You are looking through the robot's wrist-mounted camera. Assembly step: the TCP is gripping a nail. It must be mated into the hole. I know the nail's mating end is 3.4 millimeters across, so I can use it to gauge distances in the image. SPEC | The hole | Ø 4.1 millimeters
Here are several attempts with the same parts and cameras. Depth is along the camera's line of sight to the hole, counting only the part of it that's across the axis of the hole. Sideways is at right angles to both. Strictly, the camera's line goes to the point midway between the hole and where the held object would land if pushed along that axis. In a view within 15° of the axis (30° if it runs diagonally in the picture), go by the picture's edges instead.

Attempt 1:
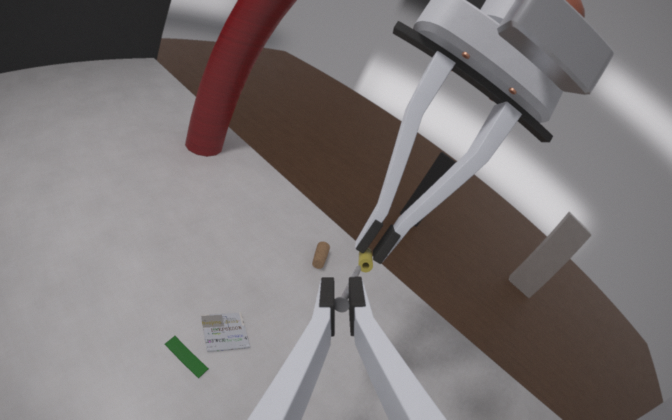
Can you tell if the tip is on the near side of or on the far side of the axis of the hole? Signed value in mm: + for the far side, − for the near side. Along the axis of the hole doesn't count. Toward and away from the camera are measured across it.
-0.1
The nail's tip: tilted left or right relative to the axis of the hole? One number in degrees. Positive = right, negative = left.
9

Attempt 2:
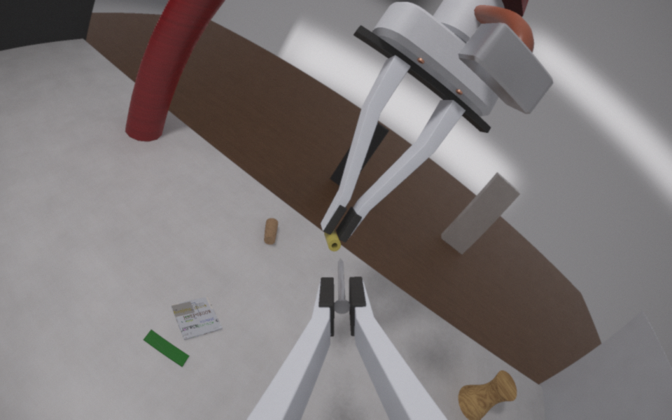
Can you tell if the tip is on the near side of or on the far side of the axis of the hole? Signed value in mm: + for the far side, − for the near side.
-4.4
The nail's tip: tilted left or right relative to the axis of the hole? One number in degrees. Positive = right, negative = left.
9

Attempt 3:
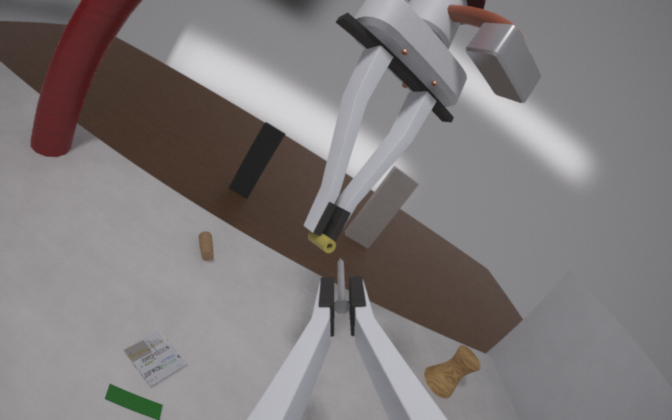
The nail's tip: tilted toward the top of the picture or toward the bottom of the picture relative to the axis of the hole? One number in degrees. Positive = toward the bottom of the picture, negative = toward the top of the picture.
-21

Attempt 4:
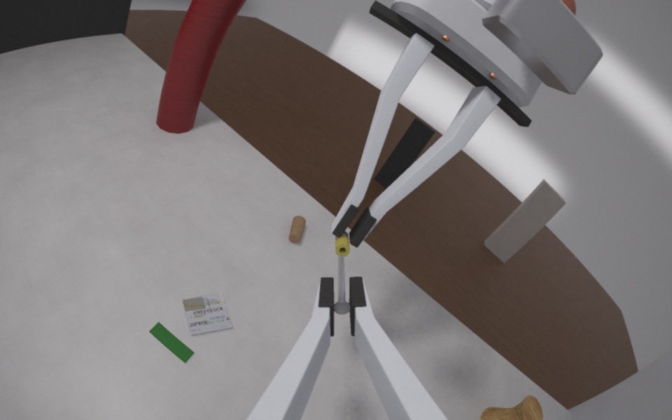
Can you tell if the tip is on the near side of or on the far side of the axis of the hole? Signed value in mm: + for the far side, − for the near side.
-0.1
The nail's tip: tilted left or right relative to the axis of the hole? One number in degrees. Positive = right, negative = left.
0

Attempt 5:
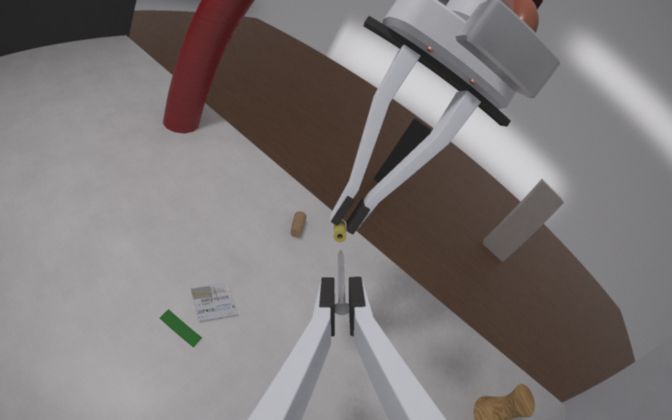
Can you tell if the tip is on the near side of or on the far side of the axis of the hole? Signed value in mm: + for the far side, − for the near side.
-3.7
